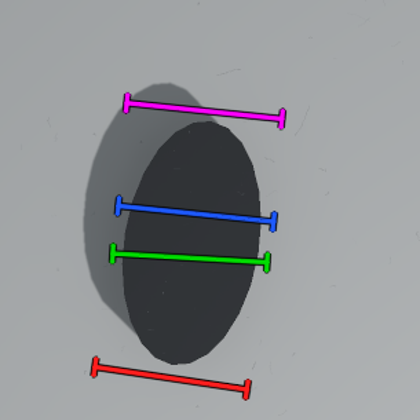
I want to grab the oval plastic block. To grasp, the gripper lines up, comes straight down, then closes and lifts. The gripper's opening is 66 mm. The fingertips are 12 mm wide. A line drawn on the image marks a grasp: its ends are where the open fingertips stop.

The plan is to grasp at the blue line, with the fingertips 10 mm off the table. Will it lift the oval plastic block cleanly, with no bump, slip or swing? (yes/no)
yes
